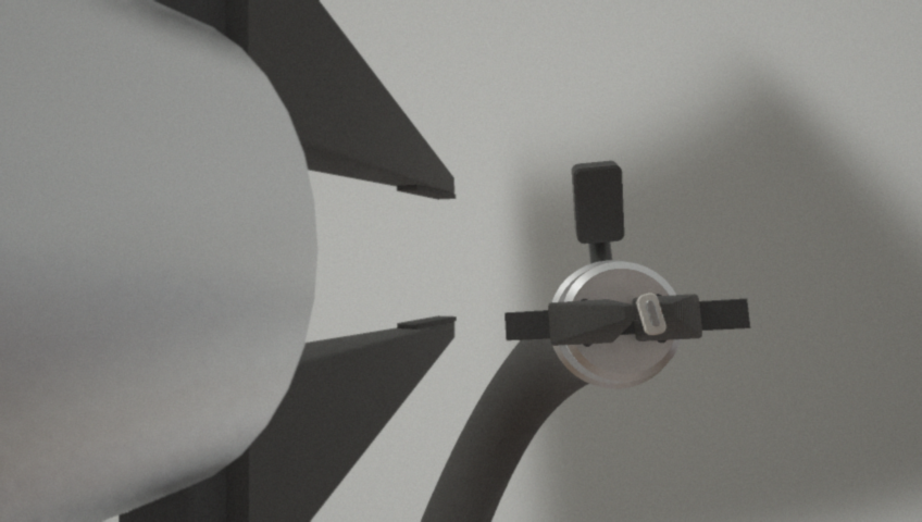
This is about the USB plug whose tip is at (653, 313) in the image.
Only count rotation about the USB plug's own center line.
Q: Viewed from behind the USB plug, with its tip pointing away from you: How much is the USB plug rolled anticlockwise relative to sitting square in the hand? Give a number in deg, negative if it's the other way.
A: -11
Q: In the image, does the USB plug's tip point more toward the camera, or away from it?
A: toward
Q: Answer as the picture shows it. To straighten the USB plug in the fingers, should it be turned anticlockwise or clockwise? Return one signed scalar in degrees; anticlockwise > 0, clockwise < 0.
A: -11
